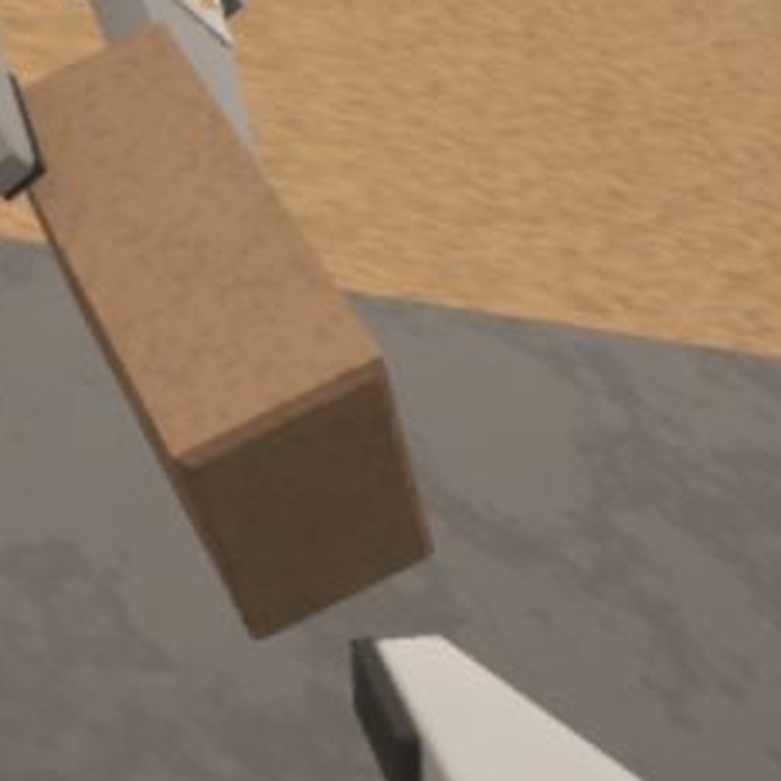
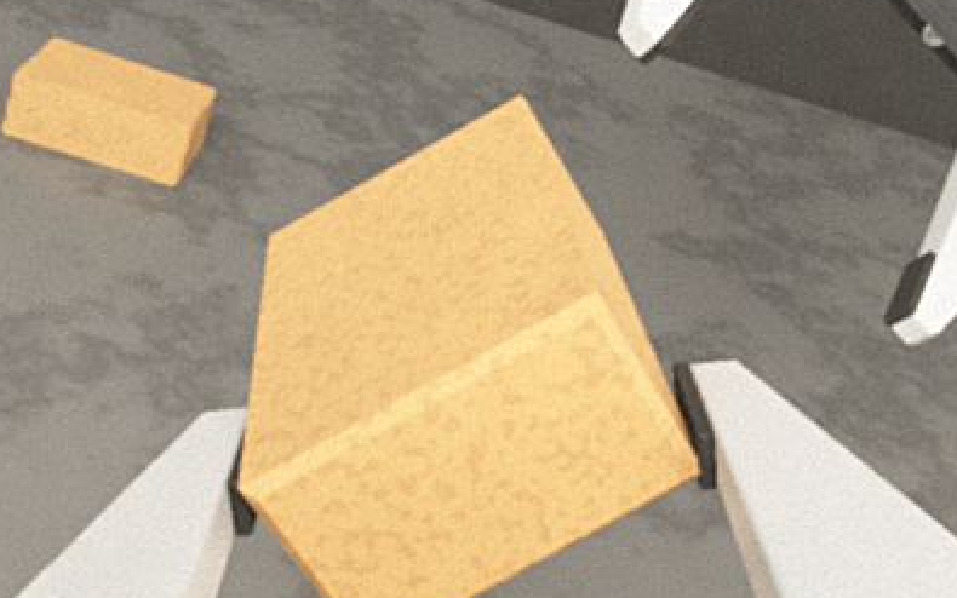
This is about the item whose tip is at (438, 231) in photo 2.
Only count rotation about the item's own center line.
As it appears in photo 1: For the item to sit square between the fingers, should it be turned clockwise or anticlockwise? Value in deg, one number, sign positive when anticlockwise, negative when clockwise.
24.1

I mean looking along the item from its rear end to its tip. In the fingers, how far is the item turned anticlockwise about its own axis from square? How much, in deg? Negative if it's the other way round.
24.1

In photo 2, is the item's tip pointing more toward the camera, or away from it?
Away

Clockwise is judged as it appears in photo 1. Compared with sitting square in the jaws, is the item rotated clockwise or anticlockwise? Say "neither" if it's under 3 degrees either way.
Clockwise

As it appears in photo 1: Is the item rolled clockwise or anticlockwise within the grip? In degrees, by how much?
Clockwise, 24.1 degrees
